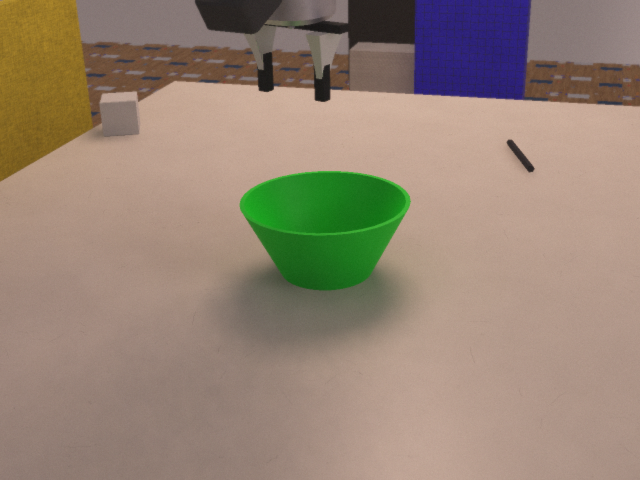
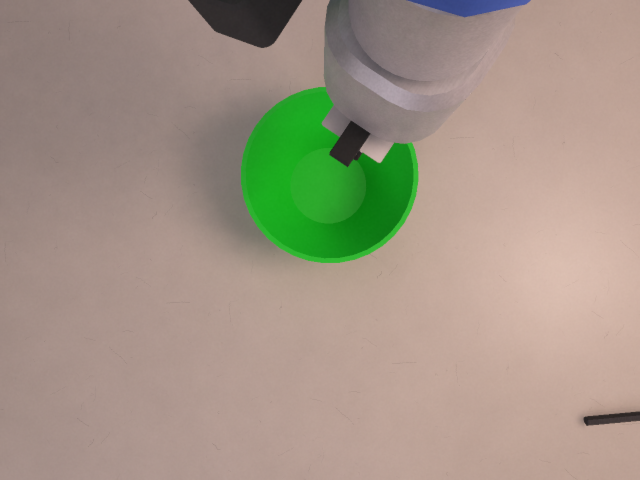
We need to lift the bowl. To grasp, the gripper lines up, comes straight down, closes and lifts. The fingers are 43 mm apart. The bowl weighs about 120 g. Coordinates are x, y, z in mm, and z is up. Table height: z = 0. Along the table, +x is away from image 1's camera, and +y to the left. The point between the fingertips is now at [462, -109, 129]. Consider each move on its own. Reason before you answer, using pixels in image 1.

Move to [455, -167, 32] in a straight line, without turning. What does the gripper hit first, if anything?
Path of the gripper's tip: [293, 95] to [373, 218]
Height above the table: 129 mm to 32 mm
After 95 mm, a finger hits the bowl at [397, 205].
Answer: The bowl

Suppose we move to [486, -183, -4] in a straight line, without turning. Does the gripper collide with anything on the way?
Path of the gripper's tip: [293, 95] to [391, 244]
Height above the table: 129 mm to -4 mm
After 85 mm, a finger hits the bowl at [322, 172].
Answer: Yes.
